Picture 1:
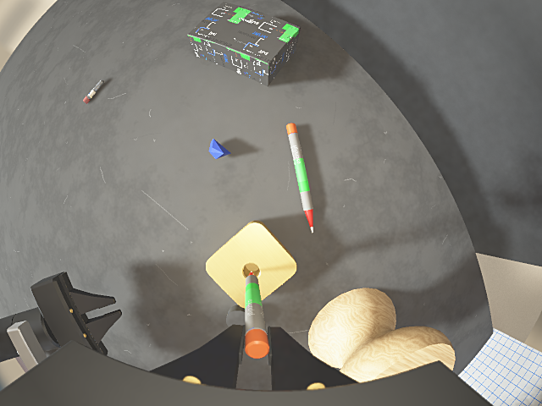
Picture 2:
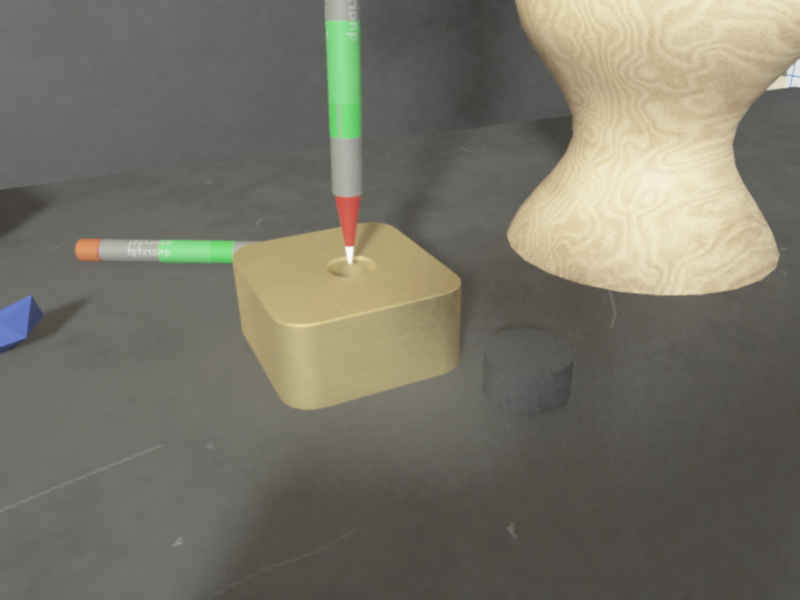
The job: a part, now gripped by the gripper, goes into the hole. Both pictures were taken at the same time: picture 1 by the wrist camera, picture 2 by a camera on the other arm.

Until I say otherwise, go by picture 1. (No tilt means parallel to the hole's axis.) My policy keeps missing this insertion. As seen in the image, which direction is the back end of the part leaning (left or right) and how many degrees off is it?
Right, 4 degrees
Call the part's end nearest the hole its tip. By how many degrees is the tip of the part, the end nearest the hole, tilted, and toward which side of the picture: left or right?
4° to the left
